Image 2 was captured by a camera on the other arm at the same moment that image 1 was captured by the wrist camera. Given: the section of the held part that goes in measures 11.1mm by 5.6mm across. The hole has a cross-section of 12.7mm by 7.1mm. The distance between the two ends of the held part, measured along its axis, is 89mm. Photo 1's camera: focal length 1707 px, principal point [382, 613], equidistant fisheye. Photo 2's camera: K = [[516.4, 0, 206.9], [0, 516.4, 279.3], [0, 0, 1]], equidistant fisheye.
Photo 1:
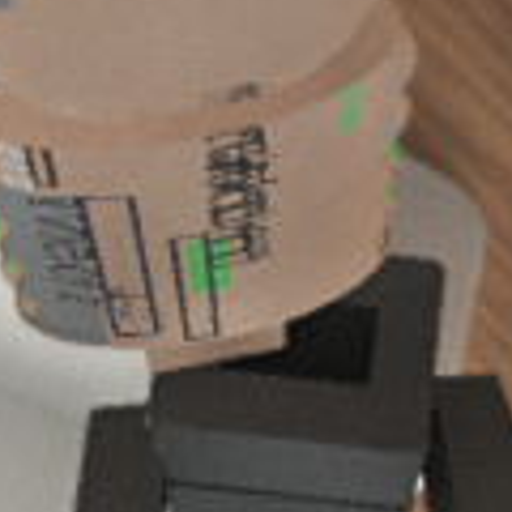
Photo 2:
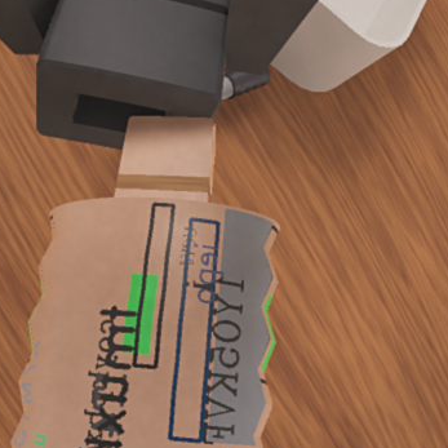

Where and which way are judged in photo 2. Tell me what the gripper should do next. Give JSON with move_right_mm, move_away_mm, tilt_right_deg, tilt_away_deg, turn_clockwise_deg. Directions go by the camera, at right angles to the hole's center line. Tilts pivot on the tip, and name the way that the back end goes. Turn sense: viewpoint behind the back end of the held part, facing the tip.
{"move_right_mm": -7.3, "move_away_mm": -0.3, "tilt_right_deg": 0, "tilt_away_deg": 2, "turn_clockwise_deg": 19}
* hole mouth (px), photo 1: [298, 338]
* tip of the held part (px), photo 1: [210, 330]
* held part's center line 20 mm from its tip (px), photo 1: [198, 232]
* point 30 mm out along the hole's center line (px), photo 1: [301, 167]
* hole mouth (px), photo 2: [120, 117]
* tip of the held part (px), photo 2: [173, 128]
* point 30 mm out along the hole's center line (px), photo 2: [82, 342]
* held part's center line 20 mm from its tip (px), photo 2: [155, 268]
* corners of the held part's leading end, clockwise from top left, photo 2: [131, 116], [212, 118], [213, 141], [138, 139]
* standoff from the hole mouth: 0 mm
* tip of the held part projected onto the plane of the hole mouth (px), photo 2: [174, 127]
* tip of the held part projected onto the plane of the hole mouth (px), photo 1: [210, 332]

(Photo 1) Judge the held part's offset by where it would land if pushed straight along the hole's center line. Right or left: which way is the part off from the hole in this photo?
It's off to the left.

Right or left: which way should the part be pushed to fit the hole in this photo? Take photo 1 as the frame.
It should be pushed to the right.
